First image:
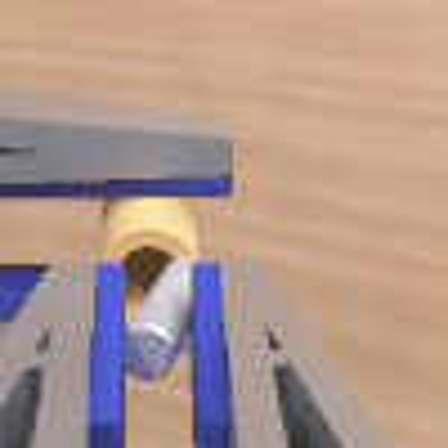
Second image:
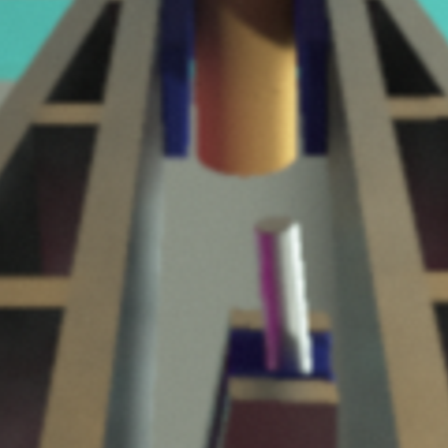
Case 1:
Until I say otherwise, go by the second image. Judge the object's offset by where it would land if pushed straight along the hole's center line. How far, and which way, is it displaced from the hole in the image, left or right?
3.0 mm right
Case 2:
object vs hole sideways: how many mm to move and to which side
3.0 mm, left
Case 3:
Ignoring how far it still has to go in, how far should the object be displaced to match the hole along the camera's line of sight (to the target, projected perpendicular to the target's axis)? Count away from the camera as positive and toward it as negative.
-3.9 mm
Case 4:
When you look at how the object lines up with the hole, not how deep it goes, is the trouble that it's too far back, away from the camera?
Yes
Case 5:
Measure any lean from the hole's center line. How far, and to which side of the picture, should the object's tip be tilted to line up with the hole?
5° to the right
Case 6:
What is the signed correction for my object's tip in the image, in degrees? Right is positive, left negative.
5°
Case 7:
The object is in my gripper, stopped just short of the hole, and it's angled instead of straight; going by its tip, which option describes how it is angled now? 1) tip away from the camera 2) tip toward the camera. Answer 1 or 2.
1
